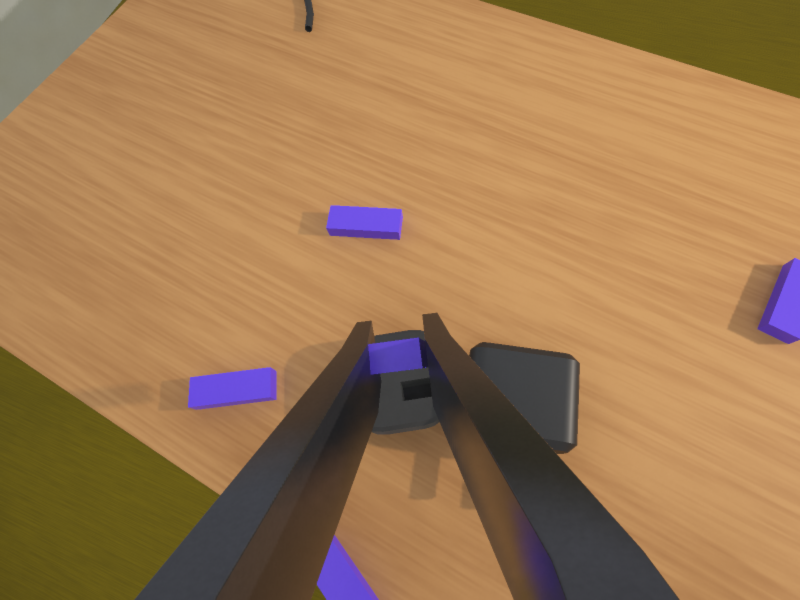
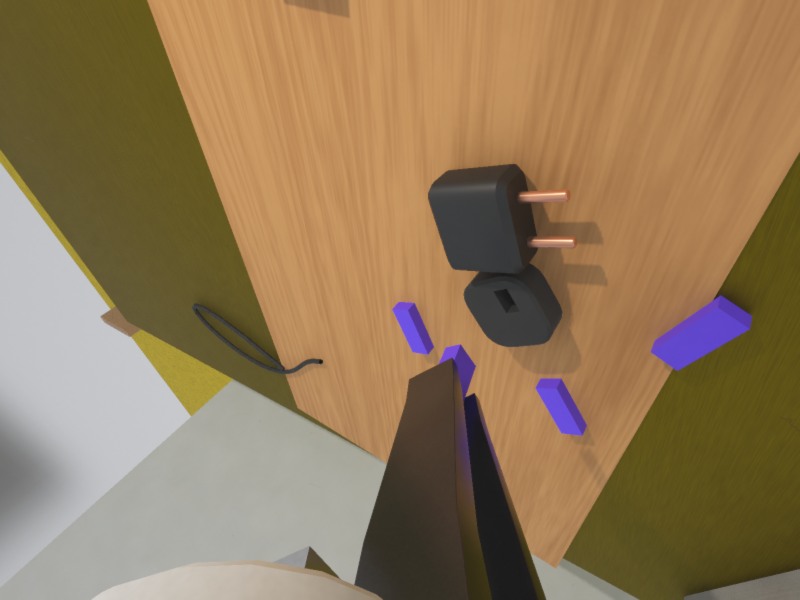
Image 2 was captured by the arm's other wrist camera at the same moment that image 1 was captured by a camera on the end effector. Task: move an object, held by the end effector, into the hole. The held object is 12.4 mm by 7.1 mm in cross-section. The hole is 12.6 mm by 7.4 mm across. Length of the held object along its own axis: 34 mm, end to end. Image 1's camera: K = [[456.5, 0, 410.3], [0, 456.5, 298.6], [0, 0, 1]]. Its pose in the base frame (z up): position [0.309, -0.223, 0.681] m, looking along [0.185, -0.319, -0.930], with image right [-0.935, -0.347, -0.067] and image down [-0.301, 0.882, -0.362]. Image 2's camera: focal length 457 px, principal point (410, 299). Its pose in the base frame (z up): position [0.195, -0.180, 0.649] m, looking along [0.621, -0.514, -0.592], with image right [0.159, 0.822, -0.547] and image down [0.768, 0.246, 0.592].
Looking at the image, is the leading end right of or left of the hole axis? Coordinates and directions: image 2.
left

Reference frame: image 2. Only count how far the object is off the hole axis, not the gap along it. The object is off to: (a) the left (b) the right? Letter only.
a
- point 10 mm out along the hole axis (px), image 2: (496, 315)
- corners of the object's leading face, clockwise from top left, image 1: (390, 348), (429, 343), (432, 366), (393, 371)
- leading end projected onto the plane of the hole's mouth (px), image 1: (417, 381)
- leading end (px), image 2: (460, 356)
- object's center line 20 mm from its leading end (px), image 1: (402, 356)
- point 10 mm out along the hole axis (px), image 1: (416, 384)

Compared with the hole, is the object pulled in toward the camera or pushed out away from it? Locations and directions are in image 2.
Pushed out

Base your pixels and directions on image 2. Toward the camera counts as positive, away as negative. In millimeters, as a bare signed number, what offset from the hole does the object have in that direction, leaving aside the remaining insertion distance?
-2.2
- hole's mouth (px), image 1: (417, 388)
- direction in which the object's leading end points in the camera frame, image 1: [0.12, 0.14, 0.98]
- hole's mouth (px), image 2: (506, 301)

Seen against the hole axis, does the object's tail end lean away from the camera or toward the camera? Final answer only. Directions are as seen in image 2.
toward

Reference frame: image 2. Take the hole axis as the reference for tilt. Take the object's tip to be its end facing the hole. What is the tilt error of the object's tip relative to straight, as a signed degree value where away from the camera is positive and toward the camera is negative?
+7.9°
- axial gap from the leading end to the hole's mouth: 37.2 mm
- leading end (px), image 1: (411, 357)

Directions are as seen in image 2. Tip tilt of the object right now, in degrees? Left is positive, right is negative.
+11.1°

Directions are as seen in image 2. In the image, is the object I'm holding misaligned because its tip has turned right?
No
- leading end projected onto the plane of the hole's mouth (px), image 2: (500, 301)
